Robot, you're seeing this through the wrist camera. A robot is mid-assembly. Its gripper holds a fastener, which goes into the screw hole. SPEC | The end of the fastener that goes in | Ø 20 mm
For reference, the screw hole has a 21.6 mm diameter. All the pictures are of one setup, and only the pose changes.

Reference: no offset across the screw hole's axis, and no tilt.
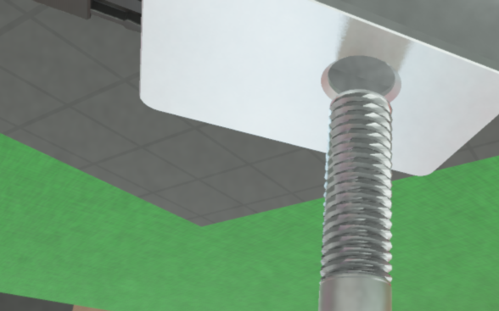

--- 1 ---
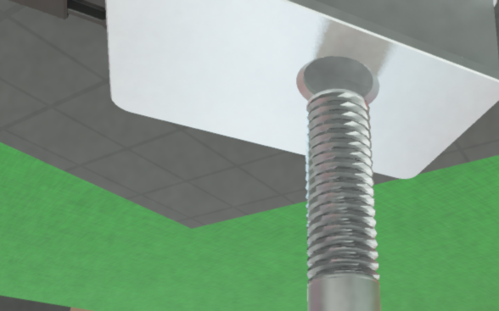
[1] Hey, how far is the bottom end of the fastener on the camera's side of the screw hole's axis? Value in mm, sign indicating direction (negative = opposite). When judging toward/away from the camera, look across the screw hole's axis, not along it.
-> -3

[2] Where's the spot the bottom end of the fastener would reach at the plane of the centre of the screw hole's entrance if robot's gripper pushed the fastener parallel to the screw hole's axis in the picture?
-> [338, 92]
